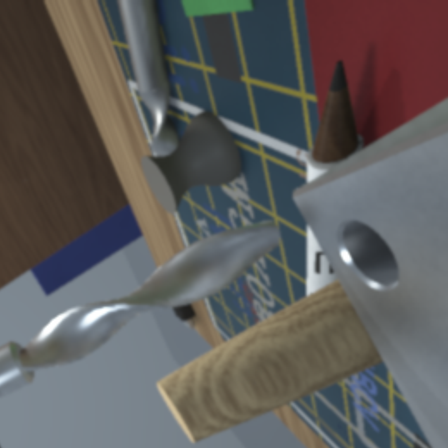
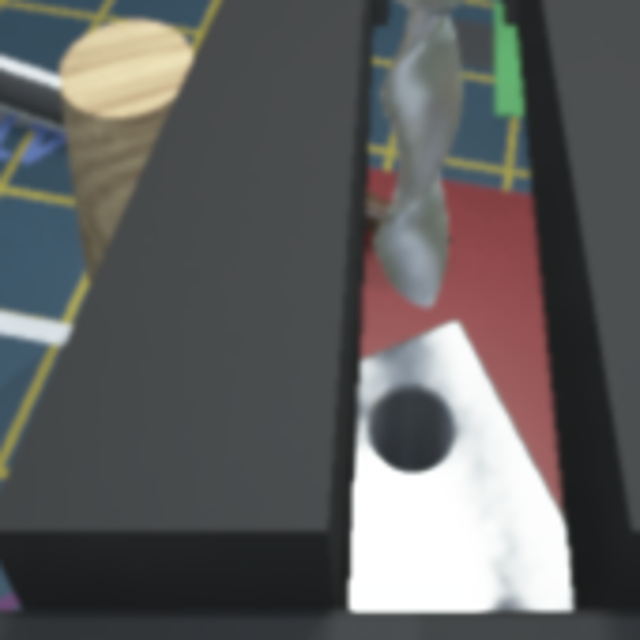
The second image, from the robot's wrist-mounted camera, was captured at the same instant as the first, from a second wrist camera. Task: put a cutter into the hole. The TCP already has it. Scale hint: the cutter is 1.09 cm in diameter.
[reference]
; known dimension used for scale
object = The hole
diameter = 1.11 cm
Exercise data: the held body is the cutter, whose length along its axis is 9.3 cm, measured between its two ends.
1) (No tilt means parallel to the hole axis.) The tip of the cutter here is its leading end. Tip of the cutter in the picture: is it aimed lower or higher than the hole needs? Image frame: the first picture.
lower
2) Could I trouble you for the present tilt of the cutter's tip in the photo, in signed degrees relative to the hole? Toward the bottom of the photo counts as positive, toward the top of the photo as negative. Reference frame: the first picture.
+4°
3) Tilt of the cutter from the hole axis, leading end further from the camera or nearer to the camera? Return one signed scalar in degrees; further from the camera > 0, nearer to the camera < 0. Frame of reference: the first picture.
-6
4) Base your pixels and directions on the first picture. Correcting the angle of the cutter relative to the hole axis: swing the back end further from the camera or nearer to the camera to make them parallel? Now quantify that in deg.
Nearer, 6 deg
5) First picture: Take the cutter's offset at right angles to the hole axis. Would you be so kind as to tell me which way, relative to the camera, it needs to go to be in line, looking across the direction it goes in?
Toward the camera
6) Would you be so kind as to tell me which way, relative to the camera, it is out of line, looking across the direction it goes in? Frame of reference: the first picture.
Away from the camera
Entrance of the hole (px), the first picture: (366, 255)
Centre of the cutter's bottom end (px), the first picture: (271, 234)
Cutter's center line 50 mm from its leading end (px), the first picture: (30, 357)
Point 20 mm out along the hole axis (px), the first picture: (229, 328)
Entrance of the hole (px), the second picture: (411, 428)
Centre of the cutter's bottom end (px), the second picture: (408, 280)
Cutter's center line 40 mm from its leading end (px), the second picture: (423, 63)
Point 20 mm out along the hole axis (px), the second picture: (419, 344)
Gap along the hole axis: 2.5 mm
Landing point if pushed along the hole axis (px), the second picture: (407, 290)
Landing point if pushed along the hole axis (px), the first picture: (286, 225)
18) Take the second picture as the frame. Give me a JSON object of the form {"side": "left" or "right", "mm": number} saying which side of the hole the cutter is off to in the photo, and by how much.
{"side": "left", "mm": 2.3}
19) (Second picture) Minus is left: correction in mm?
2.3 mm
